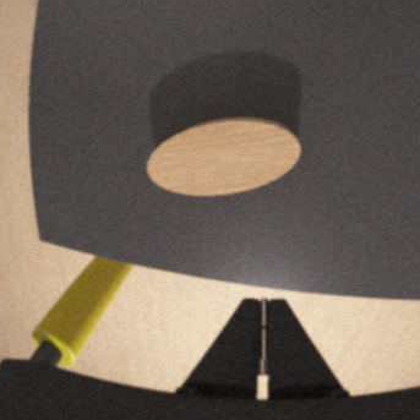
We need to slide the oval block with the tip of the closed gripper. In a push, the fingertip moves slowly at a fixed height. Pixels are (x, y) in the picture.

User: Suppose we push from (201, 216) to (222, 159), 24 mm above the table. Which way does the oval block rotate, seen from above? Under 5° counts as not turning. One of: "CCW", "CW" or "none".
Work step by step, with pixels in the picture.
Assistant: In the picture, it goes mostly up.
The center of mass is at (222, 155).
The push's line passes through the center of mass.
Pushing up, through the center of mass, slides it with almost no turn.
Answer: none
